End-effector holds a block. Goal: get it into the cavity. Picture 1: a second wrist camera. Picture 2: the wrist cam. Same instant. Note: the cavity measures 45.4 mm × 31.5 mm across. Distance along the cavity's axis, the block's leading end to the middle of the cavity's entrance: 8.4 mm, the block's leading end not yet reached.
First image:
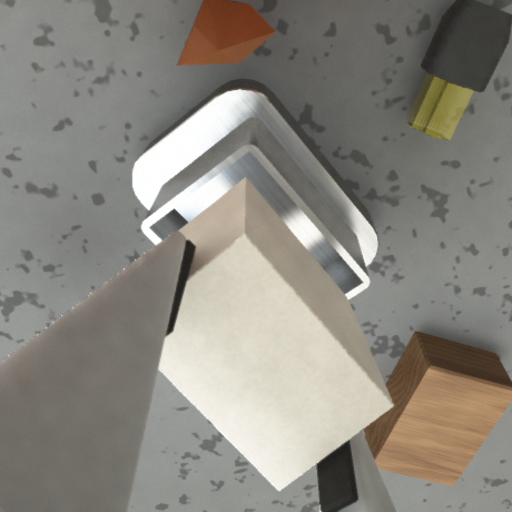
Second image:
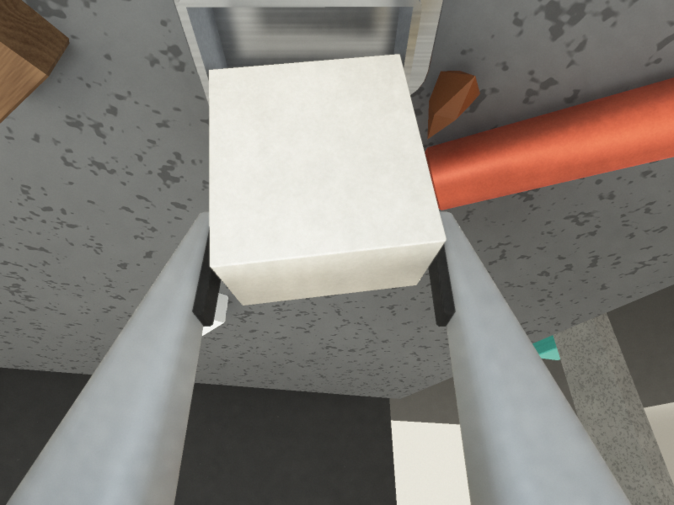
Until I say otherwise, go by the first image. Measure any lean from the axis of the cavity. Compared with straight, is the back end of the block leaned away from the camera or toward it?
Toward the camera

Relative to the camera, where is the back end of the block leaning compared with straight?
Toward the camera

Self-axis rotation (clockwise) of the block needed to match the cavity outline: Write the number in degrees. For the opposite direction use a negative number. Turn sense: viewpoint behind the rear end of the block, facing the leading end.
0

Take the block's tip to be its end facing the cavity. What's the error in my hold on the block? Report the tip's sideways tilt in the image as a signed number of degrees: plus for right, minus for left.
-2°

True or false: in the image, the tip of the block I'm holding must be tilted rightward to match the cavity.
True

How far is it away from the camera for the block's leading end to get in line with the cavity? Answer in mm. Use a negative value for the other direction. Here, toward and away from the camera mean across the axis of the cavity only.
1.4

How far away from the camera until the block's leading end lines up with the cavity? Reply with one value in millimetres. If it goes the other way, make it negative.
1.4

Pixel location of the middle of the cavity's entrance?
[259, 255]

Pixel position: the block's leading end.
[257, 269]

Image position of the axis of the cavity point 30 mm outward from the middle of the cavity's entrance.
[254, 337]

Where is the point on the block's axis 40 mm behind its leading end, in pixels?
[262, 366]

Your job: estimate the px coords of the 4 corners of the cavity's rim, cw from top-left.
[148, 227], [249, 150], [363, 282], [267, 344]

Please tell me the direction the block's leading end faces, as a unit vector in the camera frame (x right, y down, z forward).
[-0.08, -0.20, 0.98]

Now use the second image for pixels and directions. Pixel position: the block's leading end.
[308, 104]

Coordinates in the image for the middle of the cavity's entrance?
[305, 78]

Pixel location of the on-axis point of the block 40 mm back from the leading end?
[329, 271]

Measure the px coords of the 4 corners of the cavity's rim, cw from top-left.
[186, 7], [413, 6], [393, 131], [224, 131]

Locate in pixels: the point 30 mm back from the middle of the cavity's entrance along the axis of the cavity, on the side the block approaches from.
[298, 173]

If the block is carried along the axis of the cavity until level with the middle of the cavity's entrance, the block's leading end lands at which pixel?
[310, 81]

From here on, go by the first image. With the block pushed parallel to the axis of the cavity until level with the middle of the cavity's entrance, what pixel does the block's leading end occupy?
[259, 250]

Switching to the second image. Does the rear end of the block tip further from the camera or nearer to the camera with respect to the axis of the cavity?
further

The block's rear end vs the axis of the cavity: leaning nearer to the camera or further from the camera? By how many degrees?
further, 9°

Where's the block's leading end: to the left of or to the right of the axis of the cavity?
right
